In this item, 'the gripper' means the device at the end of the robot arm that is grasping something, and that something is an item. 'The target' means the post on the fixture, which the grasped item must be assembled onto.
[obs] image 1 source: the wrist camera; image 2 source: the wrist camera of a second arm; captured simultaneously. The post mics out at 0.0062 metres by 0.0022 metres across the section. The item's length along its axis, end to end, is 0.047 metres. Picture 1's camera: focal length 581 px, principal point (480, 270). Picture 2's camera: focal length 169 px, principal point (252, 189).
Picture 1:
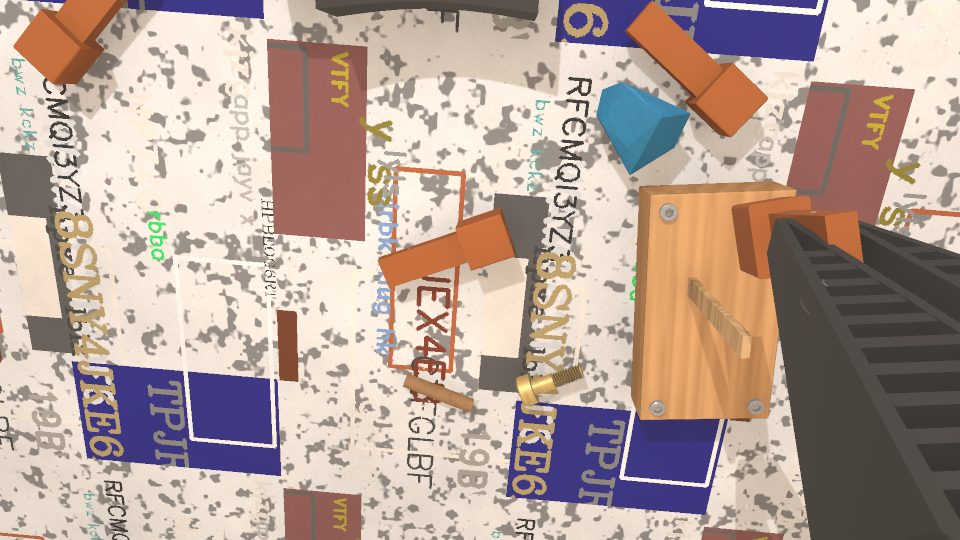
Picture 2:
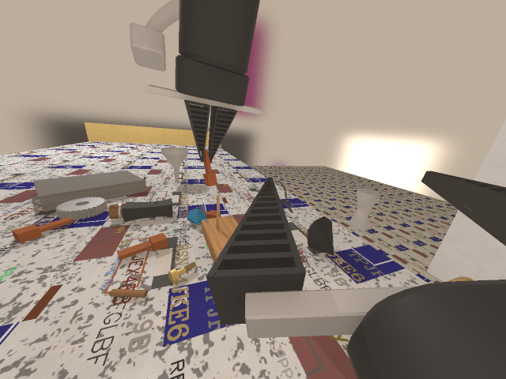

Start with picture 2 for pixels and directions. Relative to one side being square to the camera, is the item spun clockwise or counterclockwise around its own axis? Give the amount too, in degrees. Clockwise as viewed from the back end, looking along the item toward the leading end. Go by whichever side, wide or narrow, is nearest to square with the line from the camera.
Hard to tell from this view: somewhere between 2° counterclockwise and 40° counterclockwise. A closer look or another angle would help.
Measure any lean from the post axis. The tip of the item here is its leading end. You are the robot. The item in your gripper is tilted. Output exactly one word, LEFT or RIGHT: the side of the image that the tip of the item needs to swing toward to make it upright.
LEFT
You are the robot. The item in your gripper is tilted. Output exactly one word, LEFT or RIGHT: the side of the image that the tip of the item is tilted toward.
RIGHT
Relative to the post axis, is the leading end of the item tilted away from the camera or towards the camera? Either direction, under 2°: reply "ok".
Towards
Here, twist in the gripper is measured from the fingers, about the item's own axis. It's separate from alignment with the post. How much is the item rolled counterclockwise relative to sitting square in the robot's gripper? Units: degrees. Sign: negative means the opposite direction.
+8
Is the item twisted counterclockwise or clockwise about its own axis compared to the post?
Counterclockwise
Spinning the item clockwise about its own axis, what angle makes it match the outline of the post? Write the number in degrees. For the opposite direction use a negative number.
+9
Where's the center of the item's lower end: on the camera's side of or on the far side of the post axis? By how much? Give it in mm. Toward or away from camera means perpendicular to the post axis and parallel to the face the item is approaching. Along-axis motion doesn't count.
29.4 mm to the far side
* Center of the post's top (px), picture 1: (746, 347)
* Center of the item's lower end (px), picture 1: (762, 234)
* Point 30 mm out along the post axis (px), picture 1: (803, 410)
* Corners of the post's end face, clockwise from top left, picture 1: (743, 336), (751, 335), (749, 358), (740, 358)
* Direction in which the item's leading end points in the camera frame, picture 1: [0.20, -0.10, 0.97]
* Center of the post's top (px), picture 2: (218, 195)
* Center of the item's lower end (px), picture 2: (211, 185)
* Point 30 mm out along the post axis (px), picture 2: (218, 171)
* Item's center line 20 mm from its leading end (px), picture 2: (208, 170)
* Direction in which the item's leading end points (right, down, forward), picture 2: [0.15, 0.97, 0.20]
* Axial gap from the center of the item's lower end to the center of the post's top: 3.5 mm
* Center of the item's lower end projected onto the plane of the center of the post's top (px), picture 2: (211, 187)
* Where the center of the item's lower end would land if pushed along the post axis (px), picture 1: (755, 230)
